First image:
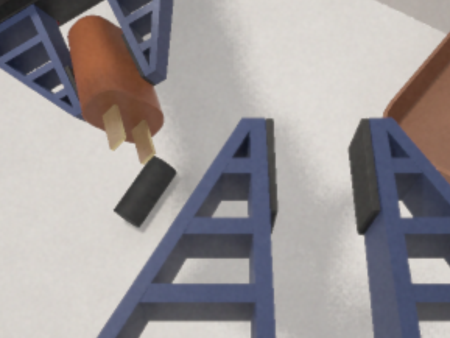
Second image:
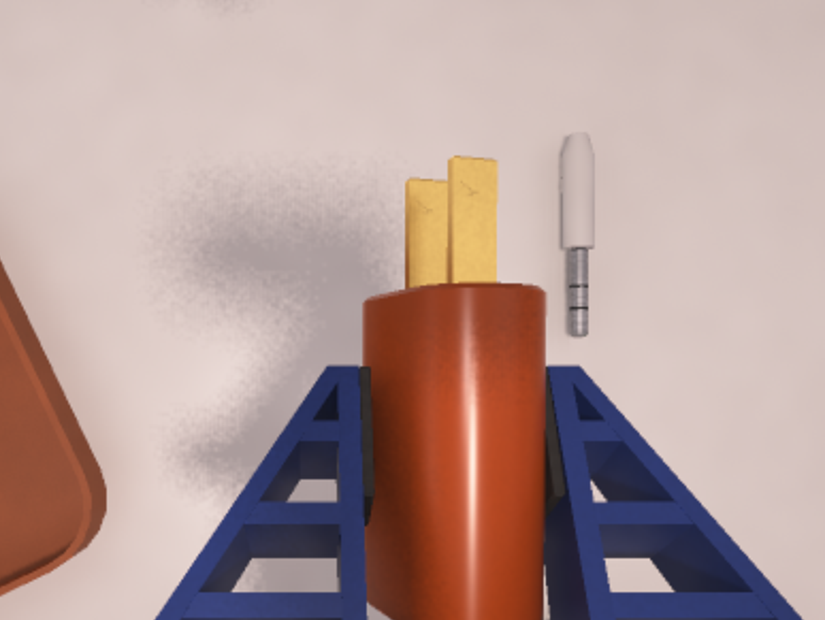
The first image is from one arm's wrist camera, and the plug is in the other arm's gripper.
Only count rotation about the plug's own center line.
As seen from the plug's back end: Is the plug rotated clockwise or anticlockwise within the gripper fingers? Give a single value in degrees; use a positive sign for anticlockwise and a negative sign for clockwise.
-19

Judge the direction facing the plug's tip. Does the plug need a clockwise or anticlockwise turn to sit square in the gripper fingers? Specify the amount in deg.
clockwise, 19°
